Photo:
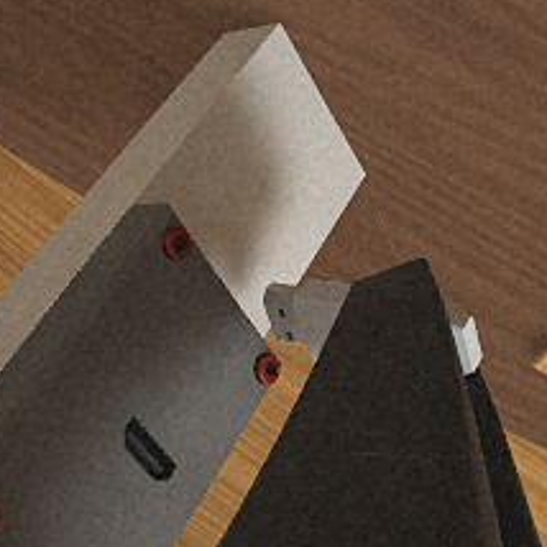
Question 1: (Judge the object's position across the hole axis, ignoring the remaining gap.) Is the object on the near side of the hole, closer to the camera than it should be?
No

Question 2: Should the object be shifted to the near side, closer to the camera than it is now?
Yes

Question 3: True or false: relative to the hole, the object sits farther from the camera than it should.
True

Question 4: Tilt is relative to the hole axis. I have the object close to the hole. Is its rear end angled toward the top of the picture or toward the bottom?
Bottom

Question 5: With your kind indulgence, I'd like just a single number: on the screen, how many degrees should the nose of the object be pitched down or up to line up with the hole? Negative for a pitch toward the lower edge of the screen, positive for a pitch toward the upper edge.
-6°

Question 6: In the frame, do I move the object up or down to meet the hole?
down

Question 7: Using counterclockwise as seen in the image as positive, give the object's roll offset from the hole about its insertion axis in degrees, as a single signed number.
-9

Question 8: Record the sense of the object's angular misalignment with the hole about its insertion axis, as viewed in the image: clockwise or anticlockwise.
clockwise

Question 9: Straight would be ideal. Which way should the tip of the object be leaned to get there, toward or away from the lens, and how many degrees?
Away from the lens, 7°

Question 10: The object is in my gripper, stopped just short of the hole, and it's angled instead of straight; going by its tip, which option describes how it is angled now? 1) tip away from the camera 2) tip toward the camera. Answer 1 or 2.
2

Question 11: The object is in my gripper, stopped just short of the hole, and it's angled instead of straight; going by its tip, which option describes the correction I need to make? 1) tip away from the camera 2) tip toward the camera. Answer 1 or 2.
1
